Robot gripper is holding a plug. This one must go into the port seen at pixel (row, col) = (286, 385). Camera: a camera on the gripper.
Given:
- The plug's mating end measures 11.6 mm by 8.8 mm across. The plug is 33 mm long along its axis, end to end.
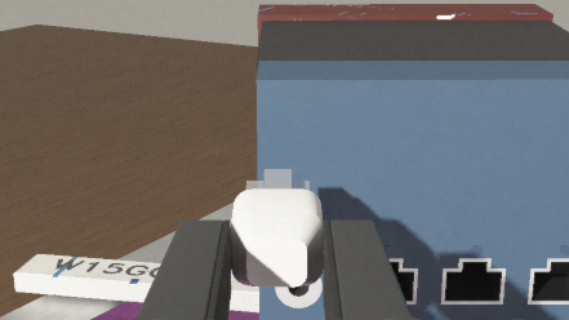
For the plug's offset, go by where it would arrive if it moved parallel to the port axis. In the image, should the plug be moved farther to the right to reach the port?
Yes
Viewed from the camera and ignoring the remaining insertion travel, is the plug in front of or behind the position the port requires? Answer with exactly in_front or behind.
in_front
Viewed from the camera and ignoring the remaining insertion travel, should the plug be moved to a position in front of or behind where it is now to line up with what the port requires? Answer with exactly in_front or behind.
behind
